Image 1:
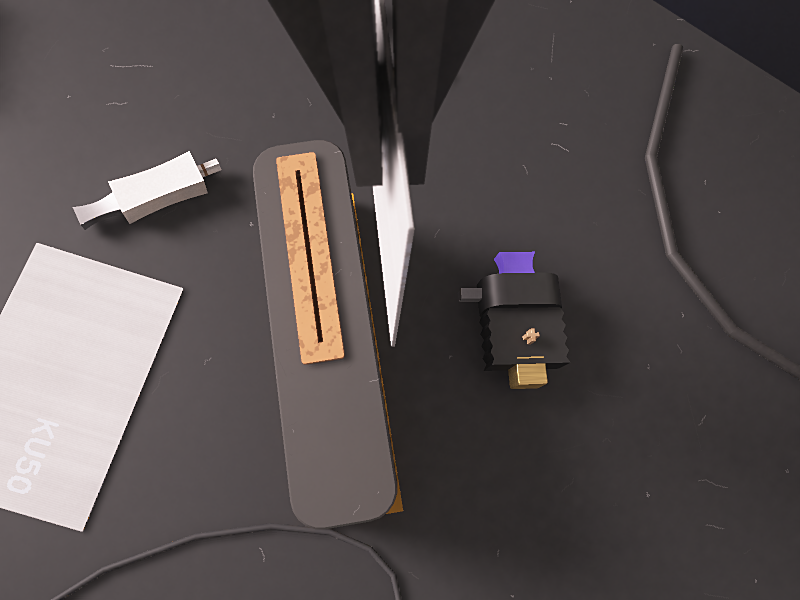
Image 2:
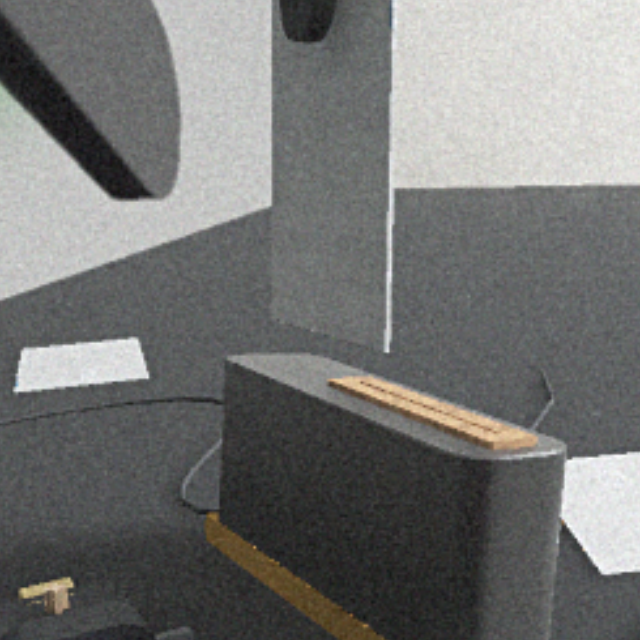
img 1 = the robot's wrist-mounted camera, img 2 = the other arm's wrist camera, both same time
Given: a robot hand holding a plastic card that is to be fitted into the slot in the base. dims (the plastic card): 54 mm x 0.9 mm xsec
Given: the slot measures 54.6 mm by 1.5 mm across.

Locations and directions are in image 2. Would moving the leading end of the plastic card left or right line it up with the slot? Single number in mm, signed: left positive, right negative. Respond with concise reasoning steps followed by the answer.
Leading end at (324, 334), slot at (423, 405)
Gap along the axis ≈ 14.8 mm
Pushed straight in, it lands at (320, 403)
Its miss has a component of 102.3 px left
Scale that way ≈ 4.65 px/mm
Offset = 102.3 / 4.65 = 22.0 mm
=> -22.0

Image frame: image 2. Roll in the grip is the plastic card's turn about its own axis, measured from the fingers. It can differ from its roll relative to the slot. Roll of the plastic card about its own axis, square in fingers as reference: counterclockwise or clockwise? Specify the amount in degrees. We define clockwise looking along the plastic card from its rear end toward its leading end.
5° counterclockwise

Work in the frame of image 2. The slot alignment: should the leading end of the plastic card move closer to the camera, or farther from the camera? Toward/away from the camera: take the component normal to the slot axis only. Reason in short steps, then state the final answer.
Image 2: leading end at (324, 334), slot at (423, 405)
Image 1: leading end at (381, 249), slot at (308, 253)
Let g be the gap along the axis, d the offset away from image 2's camera, and s the offset to the right in image 2
s ≈ -22.0 mm
In image 2 it looks 13.4 mm out along the axis: 0.98 g + 0.2 d + 0.01 s = 13.4
In image 1 it looks -6.2 mm out along the axis: 0.36 g - 0.66 d + 0.66 s = -6.2
Solving: g = 14.8 mm, d = -4.5 mm
=> Farther

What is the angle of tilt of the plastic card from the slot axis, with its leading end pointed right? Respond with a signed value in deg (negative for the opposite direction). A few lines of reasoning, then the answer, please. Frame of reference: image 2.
Leading end at (324, 334)
50 mm back along its center line: (327, 90)
If it were straight, that would be at (338, 91)
The difference has a component of 10.9 px left
At about 4.99 px/mm, that's 10.9 / 4.99 = 2.2 mm
Its rear end leans asin(2.2 / 50) = 3° that way, so its leading end points right
=> 3

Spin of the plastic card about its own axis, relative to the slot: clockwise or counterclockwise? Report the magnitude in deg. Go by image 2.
3° clockwise

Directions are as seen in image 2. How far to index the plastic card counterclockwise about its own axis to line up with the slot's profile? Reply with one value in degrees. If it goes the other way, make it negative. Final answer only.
3
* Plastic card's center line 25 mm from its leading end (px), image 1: (383, 214)
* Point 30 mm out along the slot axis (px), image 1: (292, 212)
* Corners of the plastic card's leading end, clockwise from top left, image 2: (273, 319), (277, 319), (386, 352), (381, 353)
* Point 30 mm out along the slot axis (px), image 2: (433, 269)
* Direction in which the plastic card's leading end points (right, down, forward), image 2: [-0.04, 0.98, 0.18]
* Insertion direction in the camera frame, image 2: [-0.08, 0.98, 0.17]
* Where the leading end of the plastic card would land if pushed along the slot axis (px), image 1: (383, 266)

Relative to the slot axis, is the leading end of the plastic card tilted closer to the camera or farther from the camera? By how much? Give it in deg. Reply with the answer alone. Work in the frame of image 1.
1° farther

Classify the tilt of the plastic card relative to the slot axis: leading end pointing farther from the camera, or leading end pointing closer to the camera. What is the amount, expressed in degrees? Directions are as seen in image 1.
1° farther

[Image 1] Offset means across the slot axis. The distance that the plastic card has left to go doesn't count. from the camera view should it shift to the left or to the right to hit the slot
to the left
